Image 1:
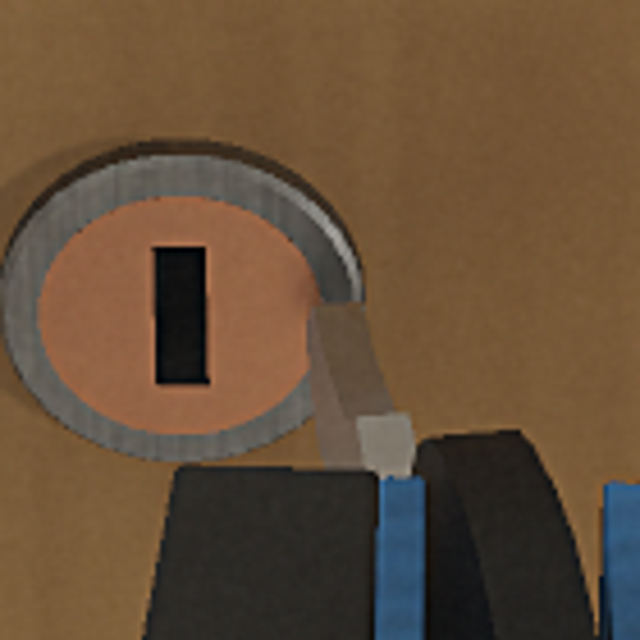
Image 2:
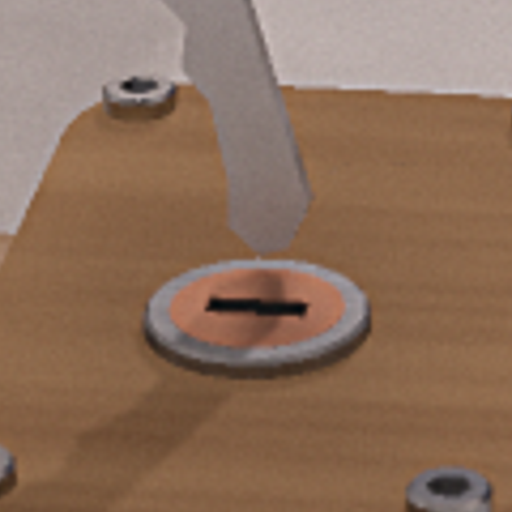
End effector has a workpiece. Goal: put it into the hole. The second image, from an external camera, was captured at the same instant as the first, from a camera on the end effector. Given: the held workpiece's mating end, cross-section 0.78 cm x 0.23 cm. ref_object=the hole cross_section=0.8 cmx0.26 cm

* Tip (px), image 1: [331, 343]
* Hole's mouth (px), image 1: [180, 316]
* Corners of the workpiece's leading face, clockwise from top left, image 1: [306, 321], [354, 317], [355, 365], [307, 369]
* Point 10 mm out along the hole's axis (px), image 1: [173, 455]
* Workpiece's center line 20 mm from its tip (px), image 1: [398, 512]
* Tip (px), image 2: [276, 247]
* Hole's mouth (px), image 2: [257, 307]
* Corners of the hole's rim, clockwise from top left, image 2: [209, 297], [310, 302], [305, 317], [203, 312]
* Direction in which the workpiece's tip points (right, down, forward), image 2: [0.28, 0.94, 0.21]
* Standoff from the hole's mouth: 1.7 mm
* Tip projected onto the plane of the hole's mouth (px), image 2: [276, 266]
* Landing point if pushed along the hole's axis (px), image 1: [330, 321]

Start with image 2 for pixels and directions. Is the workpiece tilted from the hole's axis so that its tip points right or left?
Right

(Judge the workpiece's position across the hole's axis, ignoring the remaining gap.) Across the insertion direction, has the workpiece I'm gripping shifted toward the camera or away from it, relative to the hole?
It has shifted away from the camera.

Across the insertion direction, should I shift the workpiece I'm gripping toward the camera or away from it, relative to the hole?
I should shift it toward the camera.

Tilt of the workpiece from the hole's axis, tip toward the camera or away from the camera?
Toward

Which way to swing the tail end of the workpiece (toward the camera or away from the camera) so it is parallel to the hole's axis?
Toward

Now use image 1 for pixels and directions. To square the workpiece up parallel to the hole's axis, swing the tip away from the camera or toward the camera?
Toward

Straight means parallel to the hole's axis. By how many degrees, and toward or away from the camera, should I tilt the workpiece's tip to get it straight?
18 degrees, toward the camera.
